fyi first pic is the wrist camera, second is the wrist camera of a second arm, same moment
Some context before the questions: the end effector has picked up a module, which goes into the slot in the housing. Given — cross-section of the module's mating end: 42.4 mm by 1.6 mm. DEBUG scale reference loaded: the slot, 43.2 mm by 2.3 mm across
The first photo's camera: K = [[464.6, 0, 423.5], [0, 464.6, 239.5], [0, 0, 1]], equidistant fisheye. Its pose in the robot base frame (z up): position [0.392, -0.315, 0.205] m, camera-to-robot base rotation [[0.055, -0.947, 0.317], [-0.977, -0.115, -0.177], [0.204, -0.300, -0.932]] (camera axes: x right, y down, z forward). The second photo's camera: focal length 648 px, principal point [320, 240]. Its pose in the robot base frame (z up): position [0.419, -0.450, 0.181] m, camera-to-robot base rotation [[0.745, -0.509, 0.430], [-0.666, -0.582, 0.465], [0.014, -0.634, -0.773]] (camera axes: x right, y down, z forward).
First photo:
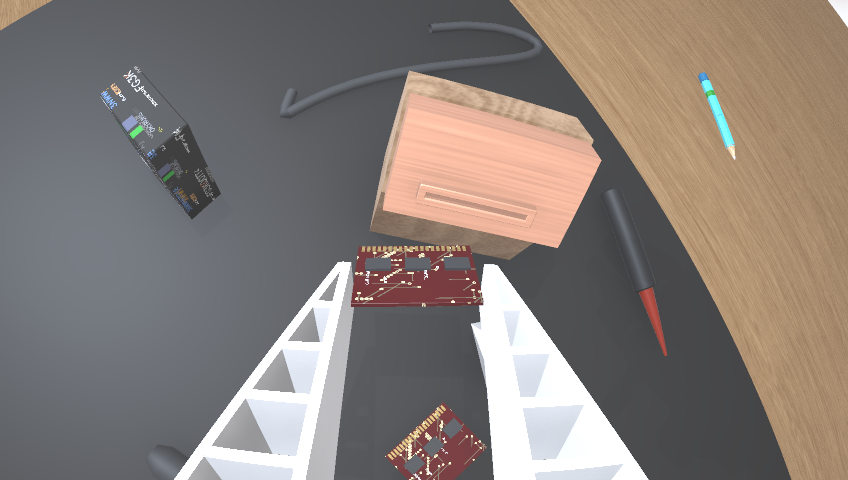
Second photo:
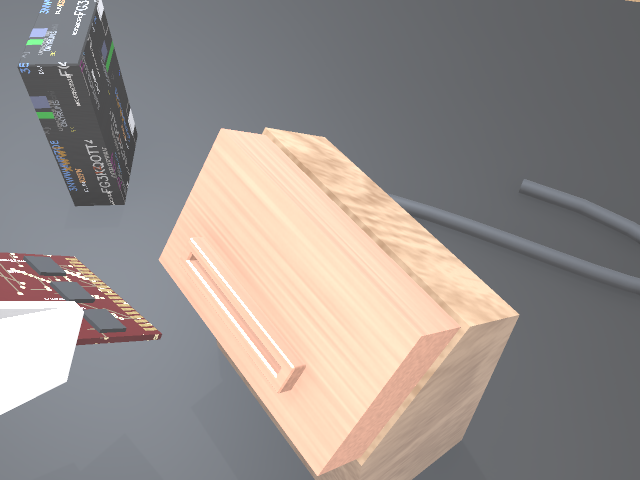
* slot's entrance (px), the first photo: [477, 207]
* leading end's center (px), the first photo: [414, 247]
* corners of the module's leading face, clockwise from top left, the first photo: [359, 246], [469, 245], [468, 248], [359, 249]
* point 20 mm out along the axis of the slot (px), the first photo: [482, 236]
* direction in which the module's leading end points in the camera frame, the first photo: [-0.05, -0.50, 0.87]
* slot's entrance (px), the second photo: [230, 310]
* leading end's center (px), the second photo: [115, 295]
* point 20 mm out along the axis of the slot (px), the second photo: [166, 319]
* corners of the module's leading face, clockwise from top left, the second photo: [75, 256], [162, 333], [160, 339], [73, 261]
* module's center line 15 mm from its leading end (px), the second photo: [64, 295]
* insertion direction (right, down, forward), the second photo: [0.65, -0.01, 0.76]
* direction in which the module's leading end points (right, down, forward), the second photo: [0.58, 0.07, 0.81]
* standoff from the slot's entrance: 17.3 mm
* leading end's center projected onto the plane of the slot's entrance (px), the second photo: [169, 290]
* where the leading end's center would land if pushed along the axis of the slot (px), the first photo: [415, 221]

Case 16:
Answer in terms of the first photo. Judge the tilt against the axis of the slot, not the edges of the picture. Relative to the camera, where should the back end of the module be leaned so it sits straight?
Away from the camera

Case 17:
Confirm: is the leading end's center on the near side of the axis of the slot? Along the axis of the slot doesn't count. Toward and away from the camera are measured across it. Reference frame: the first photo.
no

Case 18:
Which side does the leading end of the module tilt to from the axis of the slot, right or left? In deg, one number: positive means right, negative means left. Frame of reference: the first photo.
-3

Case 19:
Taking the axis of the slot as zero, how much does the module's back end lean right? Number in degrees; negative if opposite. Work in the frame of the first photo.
3

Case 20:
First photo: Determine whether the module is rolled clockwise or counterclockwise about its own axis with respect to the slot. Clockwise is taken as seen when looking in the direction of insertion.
counterclockwise

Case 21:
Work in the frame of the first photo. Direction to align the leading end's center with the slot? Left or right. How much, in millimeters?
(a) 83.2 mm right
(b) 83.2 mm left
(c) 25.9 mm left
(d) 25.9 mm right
d

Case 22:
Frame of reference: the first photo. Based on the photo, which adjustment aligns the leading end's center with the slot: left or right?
right
